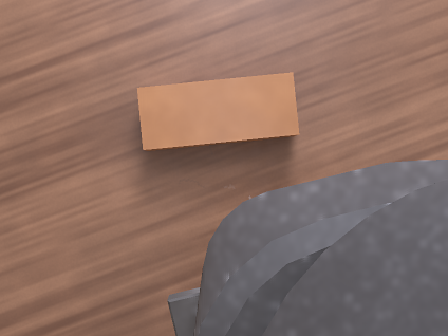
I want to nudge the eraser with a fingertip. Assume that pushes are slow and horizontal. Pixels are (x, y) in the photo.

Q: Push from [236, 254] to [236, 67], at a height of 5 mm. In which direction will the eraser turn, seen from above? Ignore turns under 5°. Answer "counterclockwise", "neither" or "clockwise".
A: counterclockwise

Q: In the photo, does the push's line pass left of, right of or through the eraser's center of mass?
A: Right of it

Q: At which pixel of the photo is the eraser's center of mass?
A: [218, 112]

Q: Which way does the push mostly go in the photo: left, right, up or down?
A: up
